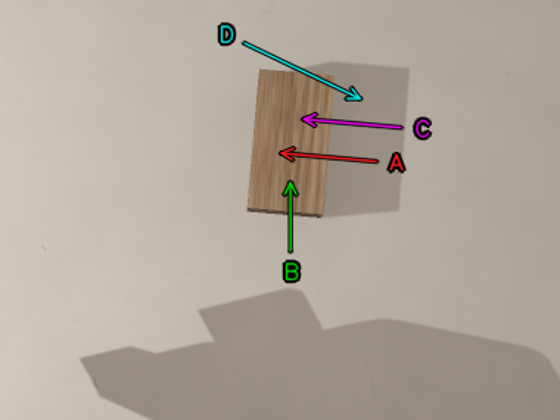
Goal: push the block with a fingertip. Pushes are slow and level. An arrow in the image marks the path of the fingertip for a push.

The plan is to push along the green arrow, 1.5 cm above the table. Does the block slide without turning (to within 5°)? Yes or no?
Yes
